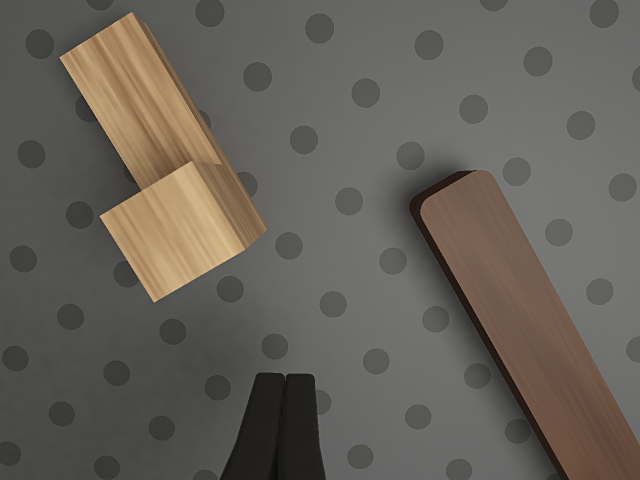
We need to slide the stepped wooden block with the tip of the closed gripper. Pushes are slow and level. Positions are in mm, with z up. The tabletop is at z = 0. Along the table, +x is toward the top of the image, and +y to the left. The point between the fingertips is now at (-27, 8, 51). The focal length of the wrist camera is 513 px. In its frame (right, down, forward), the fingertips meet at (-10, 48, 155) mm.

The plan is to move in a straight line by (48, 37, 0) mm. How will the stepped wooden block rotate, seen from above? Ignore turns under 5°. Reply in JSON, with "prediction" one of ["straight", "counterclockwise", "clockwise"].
{"prediction": "clockwise"}
